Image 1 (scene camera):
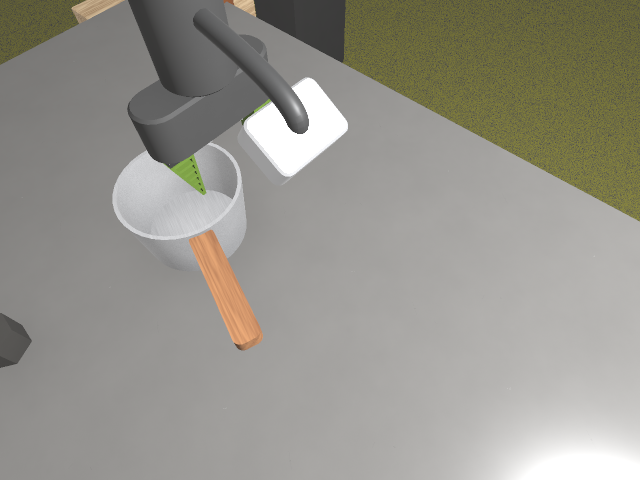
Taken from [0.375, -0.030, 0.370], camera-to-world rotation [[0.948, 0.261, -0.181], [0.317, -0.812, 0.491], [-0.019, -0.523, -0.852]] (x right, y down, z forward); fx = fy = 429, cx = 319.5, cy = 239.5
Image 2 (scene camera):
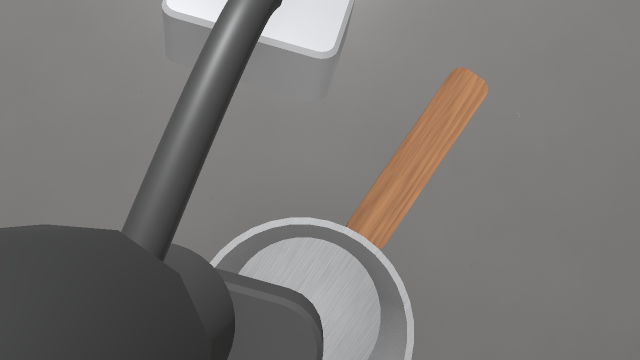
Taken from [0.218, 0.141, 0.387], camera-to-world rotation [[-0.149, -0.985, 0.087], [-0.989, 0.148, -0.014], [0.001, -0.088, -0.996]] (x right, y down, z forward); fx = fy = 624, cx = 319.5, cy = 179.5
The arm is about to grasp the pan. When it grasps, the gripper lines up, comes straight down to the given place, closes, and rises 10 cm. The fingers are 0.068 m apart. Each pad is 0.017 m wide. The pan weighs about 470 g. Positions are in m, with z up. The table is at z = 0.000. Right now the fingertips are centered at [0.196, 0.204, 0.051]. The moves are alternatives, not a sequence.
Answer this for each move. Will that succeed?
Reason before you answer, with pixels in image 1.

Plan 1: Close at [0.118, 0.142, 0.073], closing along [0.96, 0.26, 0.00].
Open fingertips: [77, 180] and [151, 182]
Their height above the table: 0.073 m
Way in: clear.
Between the pads: nothing. They close 0.003 m short of it.
Answer: No

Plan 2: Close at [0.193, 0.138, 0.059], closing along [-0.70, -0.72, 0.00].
Open fingertips: [154, 230] and [228, 200]
Their height above the table: 0.059 m
Way in: a finger hits the pan at [233, 198].
Answer: No

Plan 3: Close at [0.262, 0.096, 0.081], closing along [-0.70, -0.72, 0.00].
Open fingertips: [196, 283] and [279, 246]
Their height above the table: 0.081 m
Way in: clear.
Between the pads: nothing. They close 0.015 m short of it.
Answer: No
